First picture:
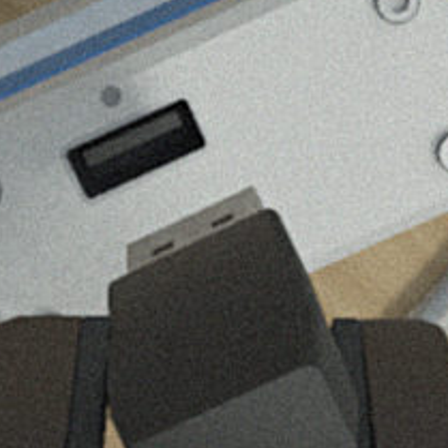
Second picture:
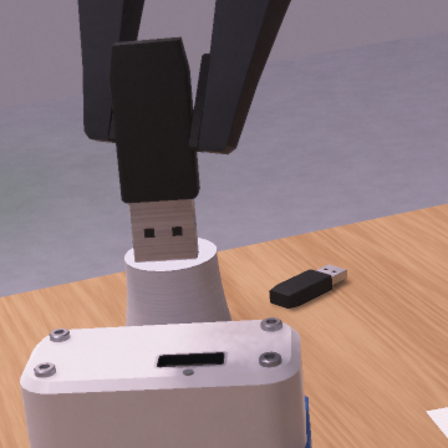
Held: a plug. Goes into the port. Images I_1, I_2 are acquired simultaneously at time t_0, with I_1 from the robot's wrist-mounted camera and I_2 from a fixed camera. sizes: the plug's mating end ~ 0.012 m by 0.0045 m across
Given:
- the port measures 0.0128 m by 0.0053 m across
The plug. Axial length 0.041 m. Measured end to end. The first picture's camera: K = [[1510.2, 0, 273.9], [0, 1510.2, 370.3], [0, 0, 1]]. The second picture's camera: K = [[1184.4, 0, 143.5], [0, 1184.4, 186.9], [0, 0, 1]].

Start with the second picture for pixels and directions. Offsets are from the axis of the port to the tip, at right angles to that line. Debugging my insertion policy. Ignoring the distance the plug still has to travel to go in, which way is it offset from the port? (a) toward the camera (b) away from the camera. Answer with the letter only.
b
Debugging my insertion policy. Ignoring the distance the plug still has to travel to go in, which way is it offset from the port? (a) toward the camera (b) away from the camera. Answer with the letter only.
b
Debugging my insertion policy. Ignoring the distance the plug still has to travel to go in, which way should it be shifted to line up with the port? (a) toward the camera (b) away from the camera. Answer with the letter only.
a
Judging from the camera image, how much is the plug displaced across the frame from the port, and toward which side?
2 mm toward the left
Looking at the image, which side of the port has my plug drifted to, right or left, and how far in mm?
Left, 2 mm
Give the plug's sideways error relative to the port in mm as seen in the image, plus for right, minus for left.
-2 mm
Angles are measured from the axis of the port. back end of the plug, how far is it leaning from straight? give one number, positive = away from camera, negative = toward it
+6°
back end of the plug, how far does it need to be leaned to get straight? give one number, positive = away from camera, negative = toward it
-6°
